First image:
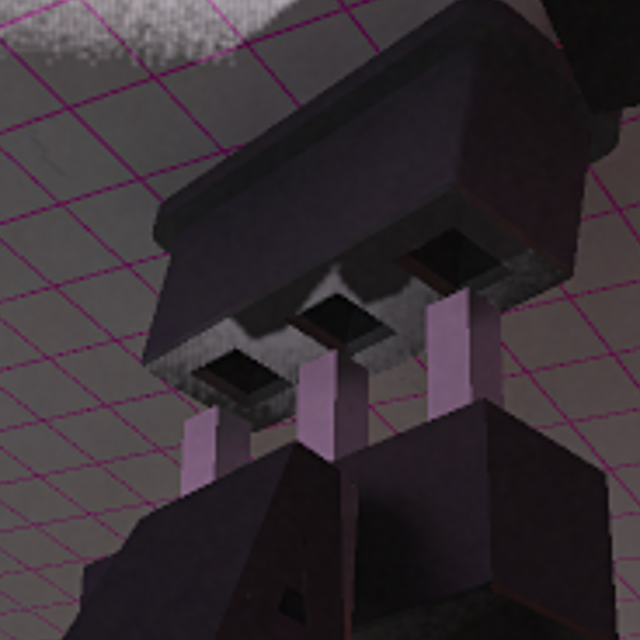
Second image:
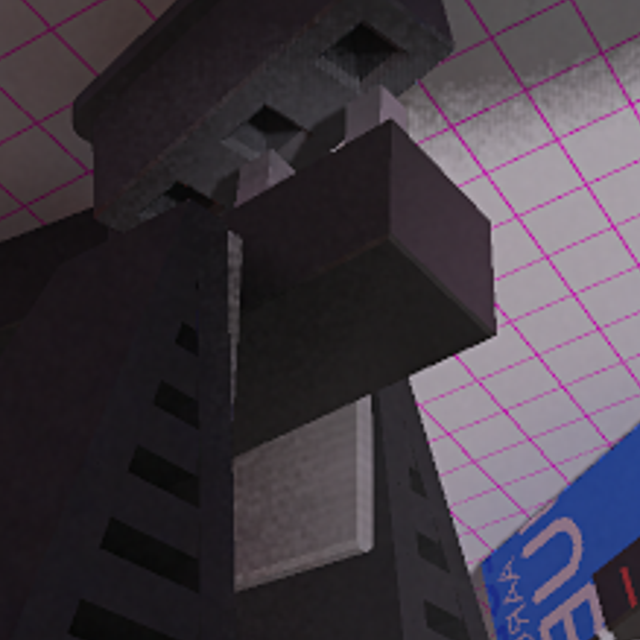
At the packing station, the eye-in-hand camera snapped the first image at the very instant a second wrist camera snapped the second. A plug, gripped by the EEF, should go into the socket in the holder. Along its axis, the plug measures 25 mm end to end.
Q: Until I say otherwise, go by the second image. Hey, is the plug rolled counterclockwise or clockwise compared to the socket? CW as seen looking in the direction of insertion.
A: clockwise
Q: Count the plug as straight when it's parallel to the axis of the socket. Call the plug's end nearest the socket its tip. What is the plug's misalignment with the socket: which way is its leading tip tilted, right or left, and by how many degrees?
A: Right, 8.9 degrees
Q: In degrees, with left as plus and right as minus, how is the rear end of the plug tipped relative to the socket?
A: +8.9°
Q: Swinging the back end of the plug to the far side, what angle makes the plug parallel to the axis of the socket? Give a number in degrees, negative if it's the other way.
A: 3.9
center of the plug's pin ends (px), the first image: (333, 368)
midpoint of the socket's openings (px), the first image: (340, 326)
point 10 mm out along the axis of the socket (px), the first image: (316, 439)
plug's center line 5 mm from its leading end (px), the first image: (333, 428)
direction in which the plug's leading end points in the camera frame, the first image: [-0.02, -0.89, 0.45]
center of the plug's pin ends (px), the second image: (269, 170)
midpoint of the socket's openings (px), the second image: (267, 138)
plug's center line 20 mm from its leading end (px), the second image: (250, 338)
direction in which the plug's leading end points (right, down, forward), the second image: [0.05, -0.71, 0.70]
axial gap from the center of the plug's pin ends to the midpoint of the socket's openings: 3.9 mm
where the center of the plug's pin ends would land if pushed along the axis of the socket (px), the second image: (265, 140)
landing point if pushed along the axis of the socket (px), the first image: (343, 325)
